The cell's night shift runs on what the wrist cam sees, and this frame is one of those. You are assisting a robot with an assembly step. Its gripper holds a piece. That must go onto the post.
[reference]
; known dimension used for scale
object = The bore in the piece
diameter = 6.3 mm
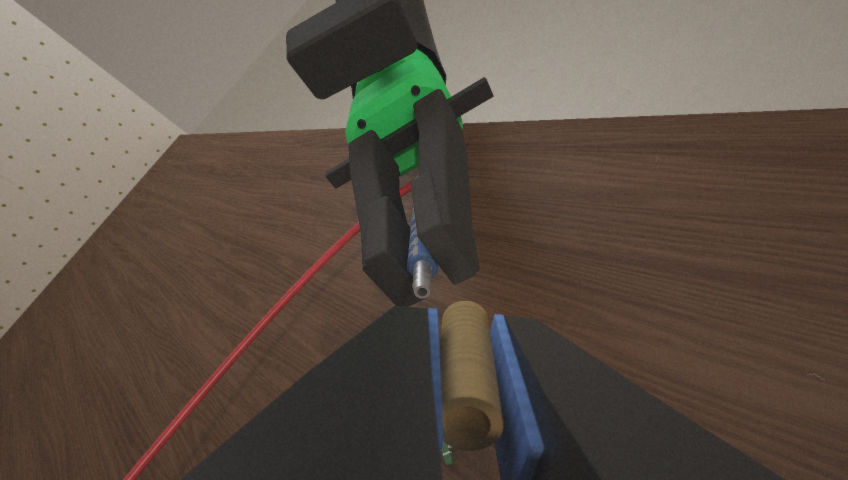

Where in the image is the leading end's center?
[465, 320]

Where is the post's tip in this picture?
[422, 292]

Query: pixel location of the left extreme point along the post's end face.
[414, 292]

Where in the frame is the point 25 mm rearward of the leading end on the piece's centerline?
[467, 414]

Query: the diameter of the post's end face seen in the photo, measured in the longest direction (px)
16 px

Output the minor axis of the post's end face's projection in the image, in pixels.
13 px

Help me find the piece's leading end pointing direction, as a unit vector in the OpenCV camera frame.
[0.09, -0.33, 0.94]

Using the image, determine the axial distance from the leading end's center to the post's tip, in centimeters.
2.56 cm

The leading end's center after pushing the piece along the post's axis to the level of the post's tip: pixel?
[456, 258]

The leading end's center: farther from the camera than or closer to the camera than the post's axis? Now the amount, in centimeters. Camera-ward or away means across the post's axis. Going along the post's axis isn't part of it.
closer, 1.06 cm

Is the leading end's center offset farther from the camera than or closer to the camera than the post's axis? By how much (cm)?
closer, 1.06 cm

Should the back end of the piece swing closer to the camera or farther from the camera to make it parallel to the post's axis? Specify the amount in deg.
farther, 9°

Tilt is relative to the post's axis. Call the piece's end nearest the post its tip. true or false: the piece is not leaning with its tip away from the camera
false

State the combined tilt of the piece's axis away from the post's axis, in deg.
10°
